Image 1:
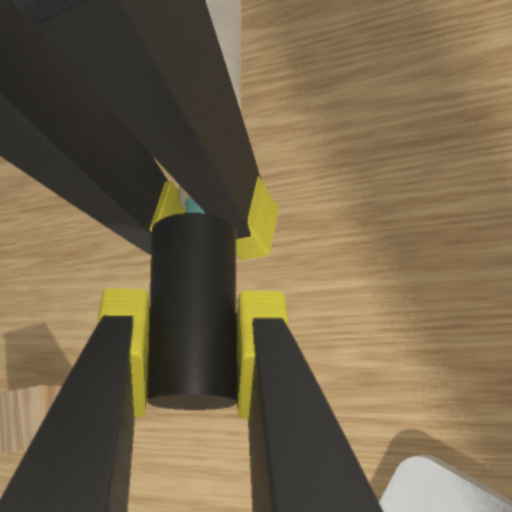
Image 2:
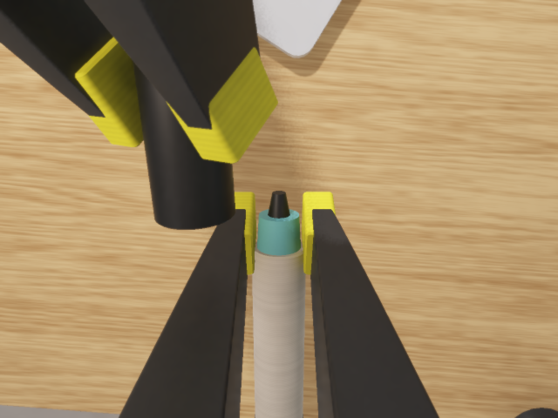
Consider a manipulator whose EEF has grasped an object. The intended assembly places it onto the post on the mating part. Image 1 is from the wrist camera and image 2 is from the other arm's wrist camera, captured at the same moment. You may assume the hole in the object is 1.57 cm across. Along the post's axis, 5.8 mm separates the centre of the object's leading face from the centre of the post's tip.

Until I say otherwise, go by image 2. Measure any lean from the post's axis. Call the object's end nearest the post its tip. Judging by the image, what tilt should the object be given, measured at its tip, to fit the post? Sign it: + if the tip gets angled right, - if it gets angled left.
-2°
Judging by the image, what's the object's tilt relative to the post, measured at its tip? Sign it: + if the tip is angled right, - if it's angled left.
2°
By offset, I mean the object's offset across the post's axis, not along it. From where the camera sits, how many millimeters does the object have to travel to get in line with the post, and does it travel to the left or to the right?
23 mm, to the right
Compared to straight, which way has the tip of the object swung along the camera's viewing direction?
Away from the camera
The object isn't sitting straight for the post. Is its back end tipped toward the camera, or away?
Toward
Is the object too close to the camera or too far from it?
Too close
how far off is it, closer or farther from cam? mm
closer, 36 mm
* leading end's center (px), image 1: (193, 230)
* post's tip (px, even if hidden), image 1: (209, 265)
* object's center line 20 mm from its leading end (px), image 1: (192, 314)
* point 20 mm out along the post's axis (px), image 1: (208, 333)
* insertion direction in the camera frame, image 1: [0.02, -0.97, 0.23]
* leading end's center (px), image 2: (195, 214)
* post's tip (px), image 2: (279, 192)
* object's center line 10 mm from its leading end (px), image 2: (191, 174)
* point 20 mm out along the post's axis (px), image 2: (279, 130)
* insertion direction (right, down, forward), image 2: [0.00, 0.95, 0.32]
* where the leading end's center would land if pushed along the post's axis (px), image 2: (197, 237)
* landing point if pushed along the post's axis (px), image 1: (194, 206)
